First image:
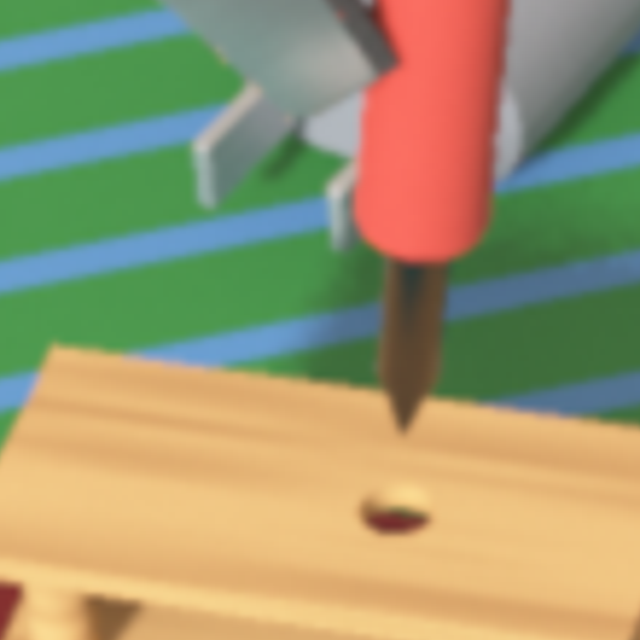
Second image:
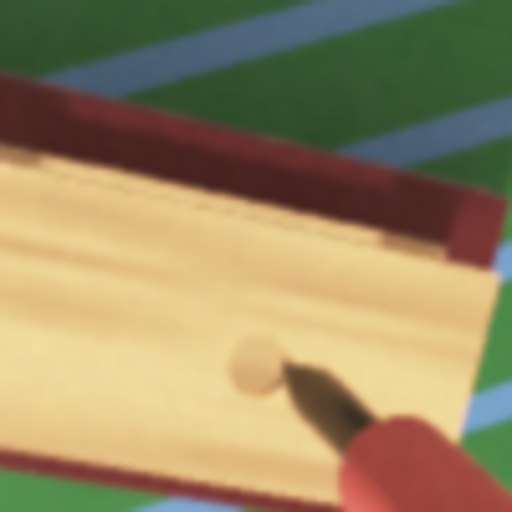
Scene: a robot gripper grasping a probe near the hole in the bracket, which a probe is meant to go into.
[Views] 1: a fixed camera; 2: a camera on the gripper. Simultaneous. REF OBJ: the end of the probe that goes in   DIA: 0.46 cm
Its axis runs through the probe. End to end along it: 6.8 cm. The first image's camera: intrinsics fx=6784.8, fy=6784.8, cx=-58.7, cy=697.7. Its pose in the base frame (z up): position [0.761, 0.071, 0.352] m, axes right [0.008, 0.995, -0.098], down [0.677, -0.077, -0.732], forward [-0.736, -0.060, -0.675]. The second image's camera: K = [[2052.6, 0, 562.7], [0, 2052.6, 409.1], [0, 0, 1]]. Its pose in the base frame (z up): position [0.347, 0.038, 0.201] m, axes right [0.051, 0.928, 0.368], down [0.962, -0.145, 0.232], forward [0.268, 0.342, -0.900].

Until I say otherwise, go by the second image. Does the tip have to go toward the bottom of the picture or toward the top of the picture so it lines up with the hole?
Down
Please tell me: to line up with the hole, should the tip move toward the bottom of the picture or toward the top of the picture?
Down
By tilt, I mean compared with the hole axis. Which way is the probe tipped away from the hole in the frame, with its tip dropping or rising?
rising
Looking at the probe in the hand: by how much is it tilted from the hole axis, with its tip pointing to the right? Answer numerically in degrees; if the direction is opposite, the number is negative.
-6
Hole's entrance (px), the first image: (396, 510)
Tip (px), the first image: (402, 431)
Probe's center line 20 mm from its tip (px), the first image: (419, 245)
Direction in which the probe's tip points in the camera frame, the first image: [0.00, 0.62, 0.78]
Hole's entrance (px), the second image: (259, 365)
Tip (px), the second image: (285, 363)
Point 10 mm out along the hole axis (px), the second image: (287, 391)
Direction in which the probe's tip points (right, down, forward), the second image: [-0.46, -0.36, 0.81]
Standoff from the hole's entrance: 6.2 mm
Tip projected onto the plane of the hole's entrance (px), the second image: (267, 348)
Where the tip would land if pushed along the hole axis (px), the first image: (407, 496)
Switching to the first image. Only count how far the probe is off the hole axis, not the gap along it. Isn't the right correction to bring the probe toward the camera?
Yes
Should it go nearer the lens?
Yes
